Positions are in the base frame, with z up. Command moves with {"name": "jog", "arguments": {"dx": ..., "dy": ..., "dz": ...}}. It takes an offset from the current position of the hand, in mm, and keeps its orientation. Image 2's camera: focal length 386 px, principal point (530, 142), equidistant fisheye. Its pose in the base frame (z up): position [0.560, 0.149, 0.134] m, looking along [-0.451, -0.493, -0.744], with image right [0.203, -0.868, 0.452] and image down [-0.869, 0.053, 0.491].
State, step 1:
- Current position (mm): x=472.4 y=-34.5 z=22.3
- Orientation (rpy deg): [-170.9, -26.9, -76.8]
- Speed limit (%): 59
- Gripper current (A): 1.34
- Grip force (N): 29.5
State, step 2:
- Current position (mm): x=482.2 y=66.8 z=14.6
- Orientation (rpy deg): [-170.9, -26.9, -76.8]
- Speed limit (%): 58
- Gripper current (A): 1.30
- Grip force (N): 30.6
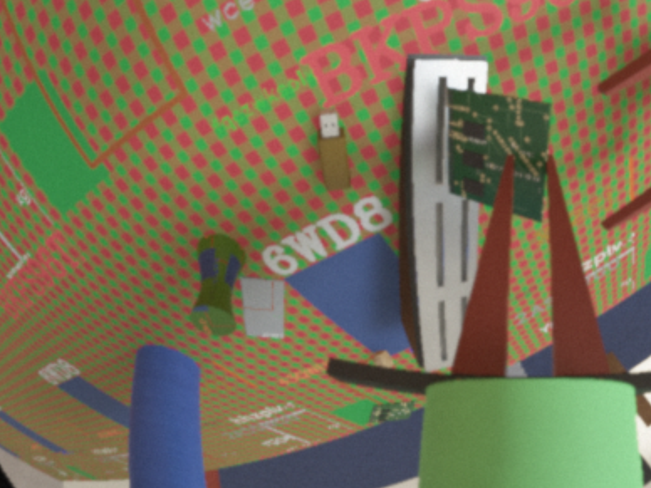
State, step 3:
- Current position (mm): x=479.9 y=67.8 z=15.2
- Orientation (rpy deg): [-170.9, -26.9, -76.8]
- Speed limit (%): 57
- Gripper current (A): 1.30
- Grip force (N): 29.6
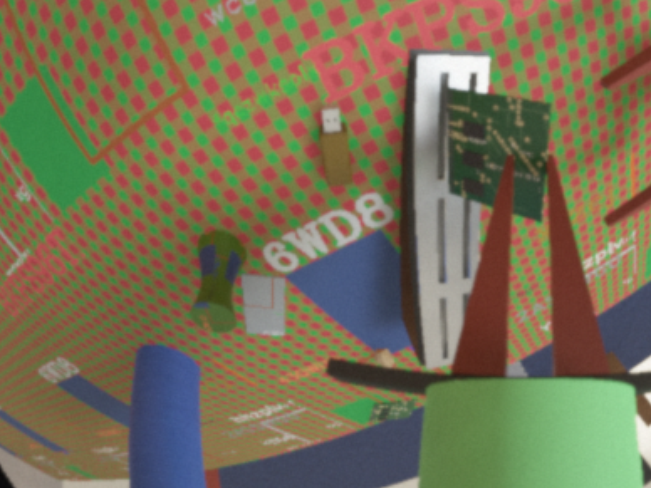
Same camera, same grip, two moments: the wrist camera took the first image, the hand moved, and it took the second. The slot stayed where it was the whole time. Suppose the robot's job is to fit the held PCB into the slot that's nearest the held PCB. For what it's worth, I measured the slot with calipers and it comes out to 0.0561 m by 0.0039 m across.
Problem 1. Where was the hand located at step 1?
x=472.4 y=-34.5 z=22.3
